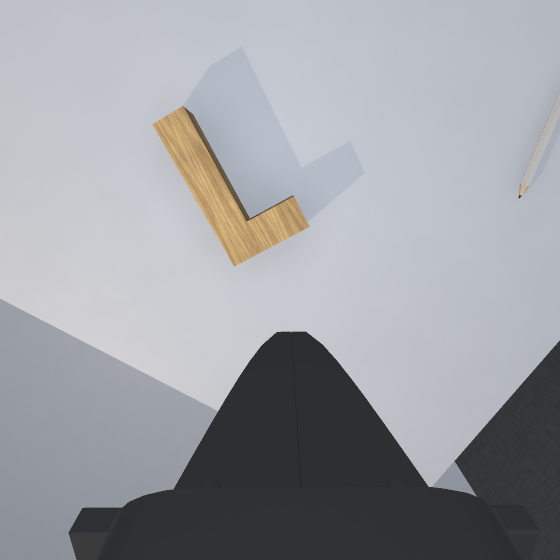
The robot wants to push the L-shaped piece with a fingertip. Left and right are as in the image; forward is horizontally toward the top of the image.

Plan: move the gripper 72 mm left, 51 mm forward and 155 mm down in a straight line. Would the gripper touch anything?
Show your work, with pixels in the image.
Path of the gripper's tip: (291, 346) to (195, 202)
Height above the table: 175 mm to 20 mm
After 167 mm, a finger hits the L-shaped piece at (203, 213).
Answer: Yes
